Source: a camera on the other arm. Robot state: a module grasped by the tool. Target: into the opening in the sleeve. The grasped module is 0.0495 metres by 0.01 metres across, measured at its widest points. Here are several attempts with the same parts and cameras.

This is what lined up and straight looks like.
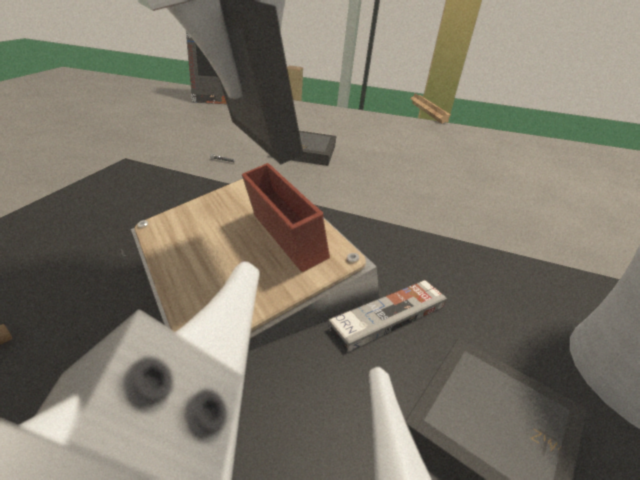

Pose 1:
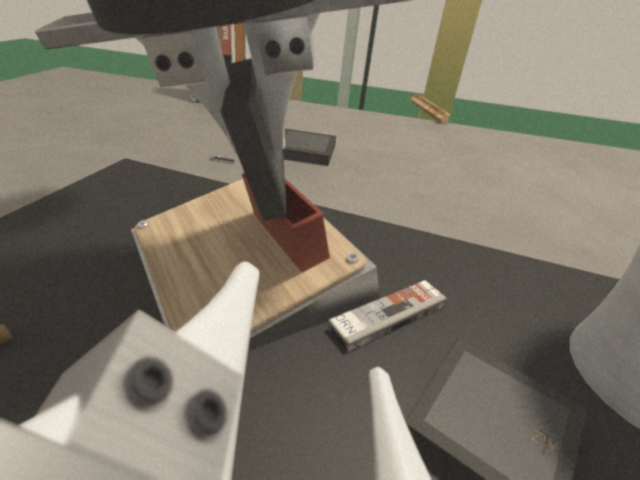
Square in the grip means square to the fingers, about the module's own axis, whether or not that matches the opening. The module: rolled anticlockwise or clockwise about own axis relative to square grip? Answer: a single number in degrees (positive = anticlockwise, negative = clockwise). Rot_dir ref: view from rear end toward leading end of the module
6
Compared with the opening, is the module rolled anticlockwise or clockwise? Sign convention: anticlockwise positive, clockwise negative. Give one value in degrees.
-26
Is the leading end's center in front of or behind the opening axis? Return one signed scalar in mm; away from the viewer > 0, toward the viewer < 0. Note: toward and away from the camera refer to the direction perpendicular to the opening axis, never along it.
3.2
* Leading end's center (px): [274, 186]

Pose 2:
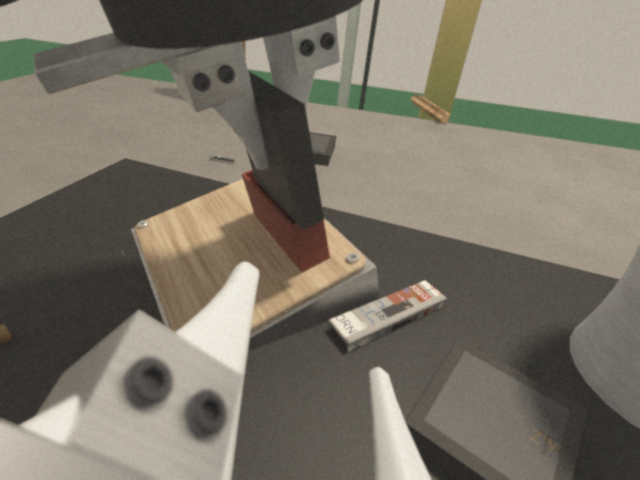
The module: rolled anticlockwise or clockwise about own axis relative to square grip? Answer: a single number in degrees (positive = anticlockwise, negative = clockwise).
0
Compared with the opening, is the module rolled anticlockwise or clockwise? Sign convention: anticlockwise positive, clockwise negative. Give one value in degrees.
0
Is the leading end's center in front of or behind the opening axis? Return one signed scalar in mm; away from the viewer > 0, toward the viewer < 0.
-6.9
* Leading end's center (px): [286, 198]

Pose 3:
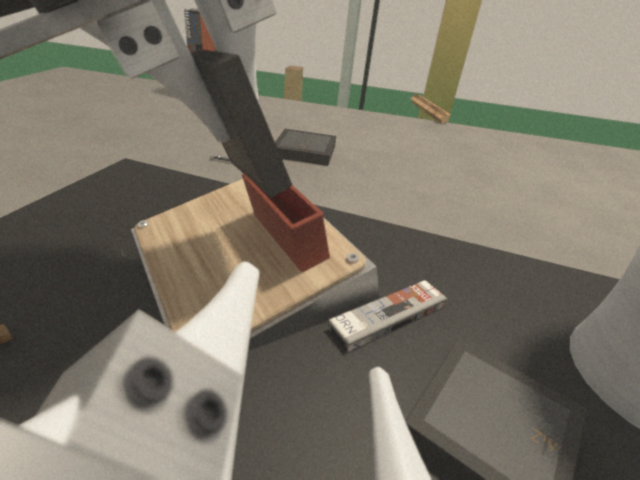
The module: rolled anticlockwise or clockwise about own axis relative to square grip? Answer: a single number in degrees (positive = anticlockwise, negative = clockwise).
0
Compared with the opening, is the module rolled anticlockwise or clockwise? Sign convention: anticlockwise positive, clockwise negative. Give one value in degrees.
0
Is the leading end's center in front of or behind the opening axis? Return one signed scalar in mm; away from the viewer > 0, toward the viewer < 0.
-2.0
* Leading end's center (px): [259, 173]

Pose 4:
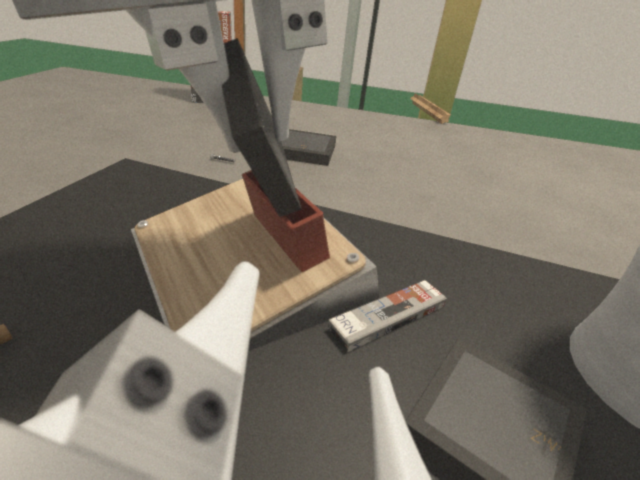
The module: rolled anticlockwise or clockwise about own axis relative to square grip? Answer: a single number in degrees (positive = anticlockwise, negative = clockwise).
-15
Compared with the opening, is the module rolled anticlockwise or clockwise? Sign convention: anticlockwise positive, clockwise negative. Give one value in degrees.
-19
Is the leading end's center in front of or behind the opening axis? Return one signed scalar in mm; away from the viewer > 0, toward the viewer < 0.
3.8
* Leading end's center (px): [278, 170]

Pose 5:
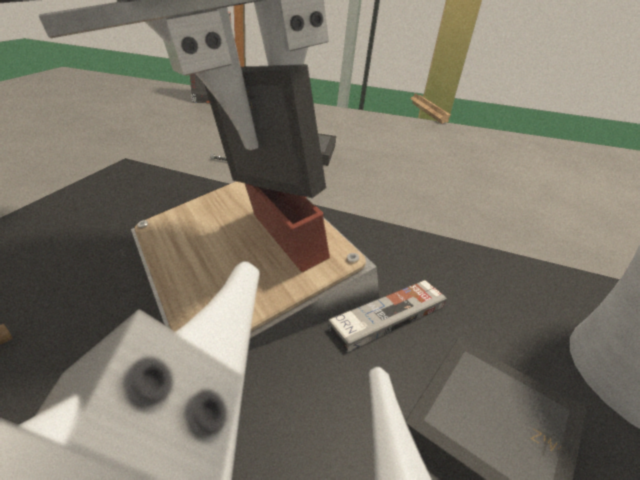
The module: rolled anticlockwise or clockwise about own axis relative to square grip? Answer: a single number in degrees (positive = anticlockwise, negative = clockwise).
24
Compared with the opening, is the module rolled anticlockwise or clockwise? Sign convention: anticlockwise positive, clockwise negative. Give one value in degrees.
23
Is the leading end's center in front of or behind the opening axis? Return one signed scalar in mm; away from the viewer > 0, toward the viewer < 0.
0.0
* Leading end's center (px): [276, 184]
